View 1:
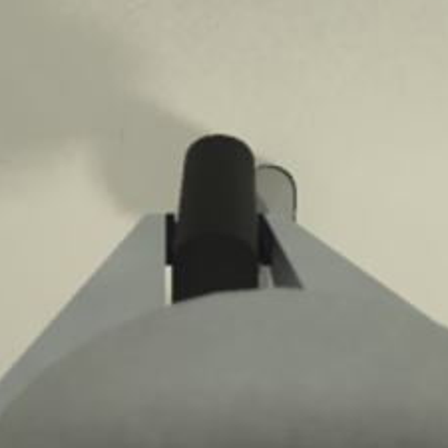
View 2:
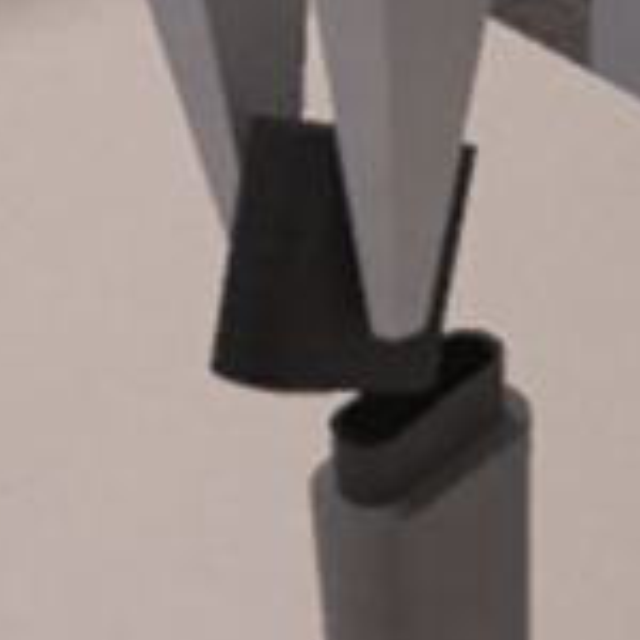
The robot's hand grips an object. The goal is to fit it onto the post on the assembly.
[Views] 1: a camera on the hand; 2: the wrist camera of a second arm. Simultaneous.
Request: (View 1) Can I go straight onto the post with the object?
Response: Not yet. Swing the object's back end 8° left and 29° up in the image, pivoting on its leading end. Turn it 3° counterclockwise, as seen from its back end. Shift the object 0.9 mm left and 17.6 mm down in the image. Then push it straight on.

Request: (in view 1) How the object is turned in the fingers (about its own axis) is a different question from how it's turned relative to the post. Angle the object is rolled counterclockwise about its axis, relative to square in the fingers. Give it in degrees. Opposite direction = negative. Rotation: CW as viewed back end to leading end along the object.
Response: 0
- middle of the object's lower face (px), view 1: (217, 203)
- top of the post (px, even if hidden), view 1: (224, 273)
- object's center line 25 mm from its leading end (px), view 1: (214, 282)
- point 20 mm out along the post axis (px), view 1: (207, 293)
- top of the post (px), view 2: (418, 385)
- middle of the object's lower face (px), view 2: (324, 377)
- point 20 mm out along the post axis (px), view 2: (413, 271)
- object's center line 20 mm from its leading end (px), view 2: (349, 230)
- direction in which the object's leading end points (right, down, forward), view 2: [-0.17, 0.95, 0.25]
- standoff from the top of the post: 12.5 mm
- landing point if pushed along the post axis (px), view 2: (330, 447)
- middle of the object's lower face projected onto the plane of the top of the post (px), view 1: (227, 197)

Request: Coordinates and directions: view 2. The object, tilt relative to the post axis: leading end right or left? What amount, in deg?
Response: left, 14°
